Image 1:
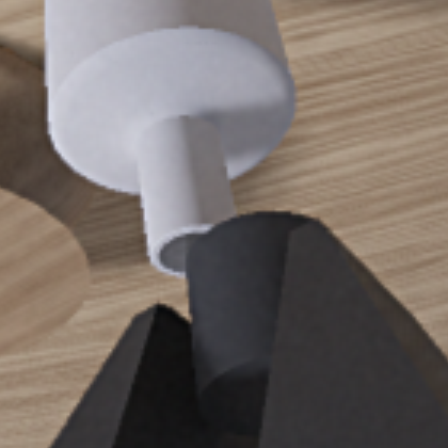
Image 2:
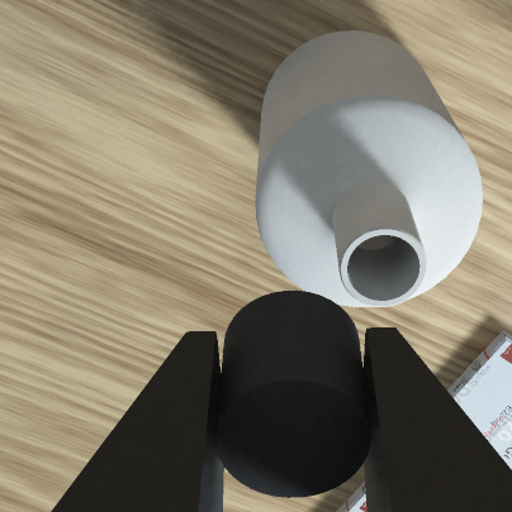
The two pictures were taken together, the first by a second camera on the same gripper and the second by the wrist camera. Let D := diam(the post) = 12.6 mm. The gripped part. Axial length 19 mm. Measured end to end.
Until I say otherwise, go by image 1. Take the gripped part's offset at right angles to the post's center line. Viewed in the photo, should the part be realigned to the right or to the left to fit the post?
Left

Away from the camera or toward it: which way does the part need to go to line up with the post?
away

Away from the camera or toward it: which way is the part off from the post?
toward

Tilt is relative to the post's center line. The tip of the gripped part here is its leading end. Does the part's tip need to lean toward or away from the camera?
It needs to lean toward the camera.

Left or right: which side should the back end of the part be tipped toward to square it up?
Right

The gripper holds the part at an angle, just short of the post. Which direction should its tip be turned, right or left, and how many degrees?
Left, 3 degrees

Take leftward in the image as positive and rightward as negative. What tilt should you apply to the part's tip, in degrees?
3°
